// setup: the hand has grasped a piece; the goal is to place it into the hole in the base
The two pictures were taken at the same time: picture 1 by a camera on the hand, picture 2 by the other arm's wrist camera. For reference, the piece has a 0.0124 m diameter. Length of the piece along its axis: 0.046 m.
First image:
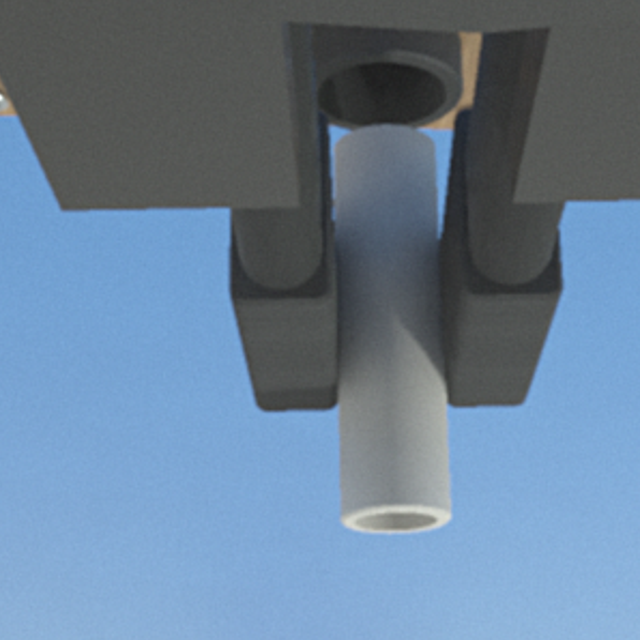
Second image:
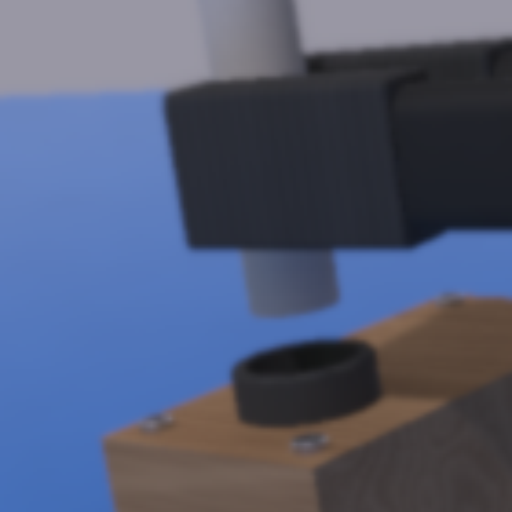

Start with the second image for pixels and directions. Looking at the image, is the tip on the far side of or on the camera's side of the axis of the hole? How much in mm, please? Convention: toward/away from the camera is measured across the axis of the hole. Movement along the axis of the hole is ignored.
0 mm

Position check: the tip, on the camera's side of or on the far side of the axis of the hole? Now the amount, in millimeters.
0 mm
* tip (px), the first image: (384, 149)
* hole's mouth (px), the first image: (381, 96)
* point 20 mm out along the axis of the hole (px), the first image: (386, 246)
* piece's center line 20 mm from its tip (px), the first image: (389, 304)
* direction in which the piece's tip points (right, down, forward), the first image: [-0.03, -0.96, 0.29]
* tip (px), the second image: (295, 305)
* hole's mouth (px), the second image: (302, 357)
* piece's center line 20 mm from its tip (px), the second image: (272, 159)
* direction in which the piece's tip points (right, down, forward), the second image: [0.15, 0.96, 0.24]
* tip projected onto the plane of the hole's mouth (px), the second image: (303, 358)
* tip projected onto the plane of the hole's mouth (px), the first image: (383, 94)
